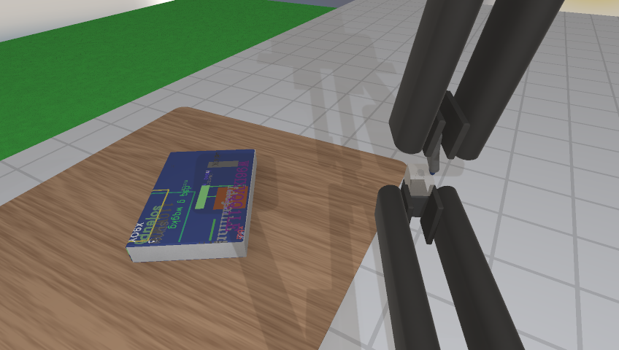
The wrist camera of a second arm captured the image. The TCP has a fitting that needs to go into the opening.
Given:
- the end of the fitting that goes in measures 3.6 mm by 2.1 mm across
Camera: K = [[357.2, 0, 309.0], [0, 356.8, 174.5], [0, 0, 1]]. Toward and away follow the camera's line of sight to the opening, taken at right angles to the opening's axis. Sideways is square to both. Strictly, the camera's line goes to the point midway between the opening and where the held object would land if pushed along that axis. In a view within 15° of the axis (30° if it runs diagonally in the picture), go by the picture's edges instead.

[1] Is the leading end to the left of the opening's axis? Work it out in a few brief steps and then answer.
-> Leading end at [432, 172], opening at [420, 172]
Gap along the axis ≈ 1.2 mm
Pushed straight in, it lands at [431, 174]
Its miss has a component of 10.4 px to the right
Scale that way ≈ 2.59 px/mm
Offset = 10.4 / 2.59 = 4.0 mm
Final answer: no

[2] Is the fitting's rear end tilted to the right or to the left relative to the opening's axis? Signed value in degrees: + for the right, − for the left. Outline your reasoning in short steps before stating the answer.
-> Leading end at [432, 172]
10 mm back along its center line: [432, 158]
If it were straight, that would be at [438, 154]
The difference has a component of 4.1 px to the left
At about 2.77 px/mm, that's 4.1 / 2.77 = 1.5 mm
Its rear end leans asin(1.5 / 10) = 9° that way, so its leading end points to the right
Final answer: -9

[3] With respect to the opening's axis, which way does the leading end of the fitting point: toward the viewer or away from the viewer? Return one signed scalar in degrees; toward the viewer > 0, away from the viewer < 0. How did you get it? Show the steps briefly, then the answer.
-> Leading end at [432, 172]
10 mm back along its center line: [432, 158]
If it were straight, that would be at [438, 154]
The difference has a component of 4.5 px toward the viewer
At about 1.73 px/mm, that's 4.5 / 1.73 = 2.6 mm
Its rear end leans asin(2.6 / 10) = 15° that way, so its leading end points away from the viewer
Final answer: -15

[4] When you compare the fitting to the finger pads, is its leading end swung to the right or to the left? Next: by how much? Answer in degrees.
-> 21° right

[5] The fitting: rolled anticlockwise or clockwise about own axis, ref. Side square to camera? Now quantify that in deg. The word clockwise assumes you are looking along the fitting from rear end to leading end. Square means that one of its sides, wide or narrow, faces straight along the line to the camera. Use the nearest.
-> Can't tell exactly from this view: somewhere between 15° clockwise and 23° anticlockwise. A closer look or another angle would help.

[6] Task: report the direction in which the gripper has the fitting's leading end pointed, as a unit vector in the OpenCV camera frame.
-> [0.25, 0.53, 0.81]

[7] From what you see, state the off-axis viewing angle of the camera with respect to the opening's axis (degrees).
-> 47

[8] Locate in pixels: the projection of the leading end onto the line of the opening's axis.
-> [421, 170]
